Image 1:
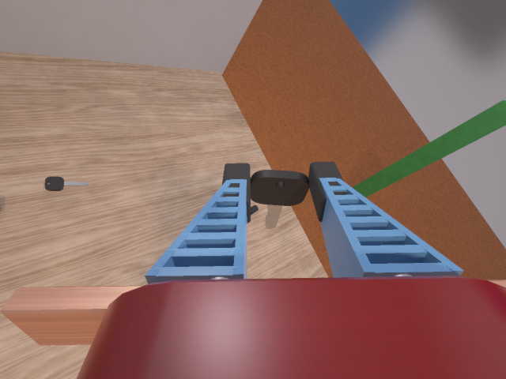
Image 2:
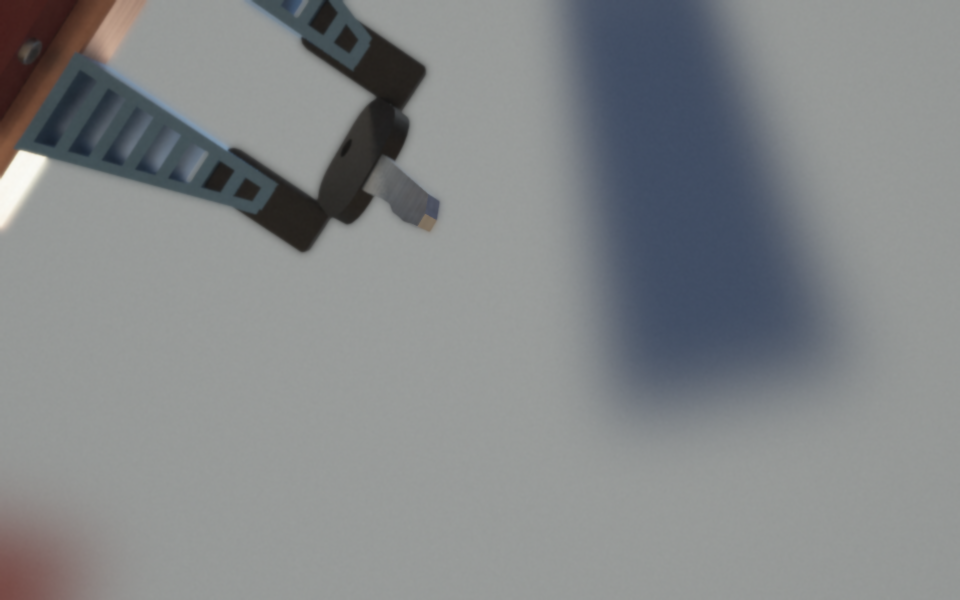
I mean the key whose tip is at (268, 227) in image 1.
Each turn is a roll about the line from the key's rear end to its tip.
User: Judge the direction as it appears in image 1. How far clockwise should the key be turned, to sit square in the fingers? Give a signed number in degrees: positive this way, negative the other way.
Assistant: -4
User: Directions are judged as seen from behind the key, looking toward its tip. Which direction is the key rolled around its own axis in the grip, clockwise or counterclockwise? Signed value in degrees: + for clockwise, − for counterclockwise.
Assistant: 4
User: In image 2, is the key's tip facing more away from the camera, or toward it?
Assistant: Toward
